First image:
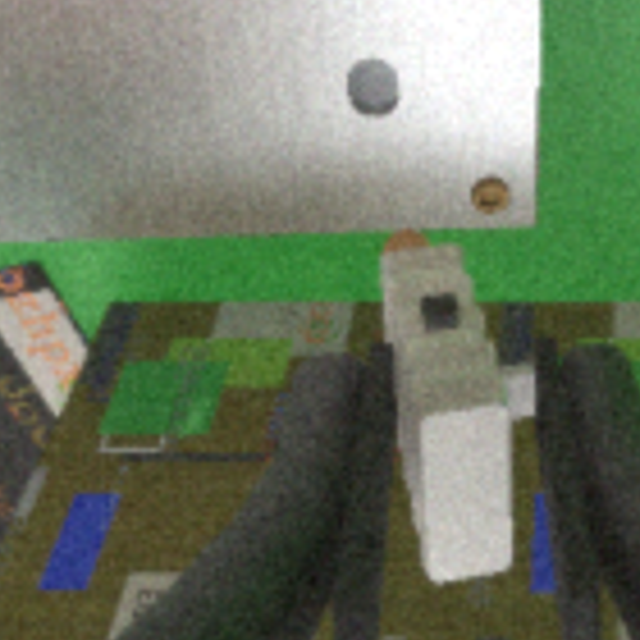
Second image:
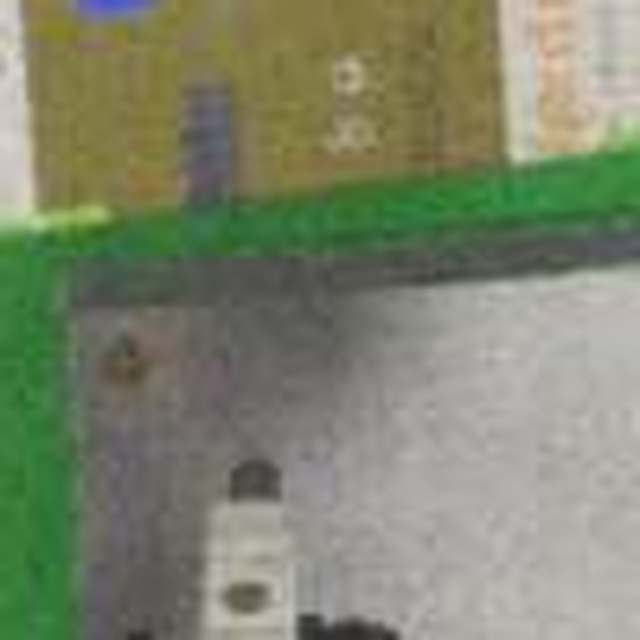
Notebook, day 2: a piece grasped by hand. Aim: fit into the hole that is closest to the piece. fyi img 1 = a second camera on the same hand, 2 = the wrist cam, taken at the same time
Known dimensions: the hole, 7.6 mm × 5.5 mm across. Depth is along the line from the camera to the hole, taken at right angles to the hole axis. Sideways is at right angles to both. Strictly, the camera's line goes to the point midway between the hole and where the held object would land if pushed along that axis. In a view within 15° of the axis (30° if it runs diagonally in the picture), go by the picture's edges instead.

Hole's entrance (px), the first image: [373, 88]
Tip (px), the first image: [406, 254]
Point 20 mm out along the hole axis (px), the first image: [365, 199]
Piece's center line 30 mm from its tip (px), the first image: [459, 461]
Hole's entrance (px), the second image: [255, 493]
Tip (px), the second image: [250, 526]
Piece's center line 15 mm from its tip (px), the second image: [251, 623]
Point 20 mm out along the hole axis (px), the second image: [291, 585]
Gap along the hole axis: 20.9 mm
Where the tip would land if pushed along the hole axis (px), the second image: [217, 436]
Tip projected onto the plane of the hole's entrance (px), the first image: [410, 134]

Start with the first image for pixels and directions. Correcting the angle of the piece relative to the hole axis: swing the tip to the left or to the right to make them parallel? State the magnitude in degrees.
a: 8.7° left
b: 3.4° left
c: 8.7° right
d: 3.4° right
c

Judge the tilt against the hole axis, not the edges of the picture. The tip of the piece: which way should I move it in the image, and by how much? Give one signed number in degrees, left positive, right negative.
-8.7°

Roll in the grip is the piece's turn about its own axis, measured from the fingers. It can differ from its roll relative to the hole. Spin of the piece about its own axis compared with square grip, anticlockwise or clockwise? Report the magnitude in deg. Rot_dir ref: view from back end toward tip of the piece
Anticlockwise, 0.4°

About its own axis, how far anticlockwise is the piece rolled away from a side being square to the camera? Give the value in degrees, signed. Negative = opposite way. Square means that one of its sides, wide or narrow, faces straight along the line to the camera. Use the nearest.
-8.8

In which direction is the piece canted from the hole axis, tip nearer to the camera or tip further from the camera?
Further

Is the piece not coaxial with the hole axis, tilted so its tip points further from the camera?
Yes

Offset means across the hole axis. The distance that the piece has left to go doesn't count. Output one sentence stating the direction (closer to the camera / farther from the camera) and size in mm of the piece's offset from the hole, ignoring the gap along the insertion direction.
The piece is 5.8 mm farther from the camera.

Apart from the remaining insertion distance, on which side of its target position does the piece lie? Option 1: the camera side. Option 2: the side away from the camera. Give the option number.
2

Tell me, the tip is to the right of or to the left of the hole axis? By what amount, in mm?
Right, 4.2 mm

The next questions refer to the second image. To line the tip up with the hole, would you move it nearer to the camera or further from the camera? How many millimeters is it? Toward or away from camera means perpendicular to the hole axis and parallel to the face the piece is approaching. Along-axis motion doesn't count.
Further, 7.0 mm

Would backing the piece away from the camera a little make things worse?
No

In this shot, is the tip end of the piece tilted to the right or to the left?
It's tilted to the right.

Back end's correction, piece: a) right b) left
a

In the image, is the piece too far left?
Yes

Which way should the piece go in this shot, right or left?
It should go right.
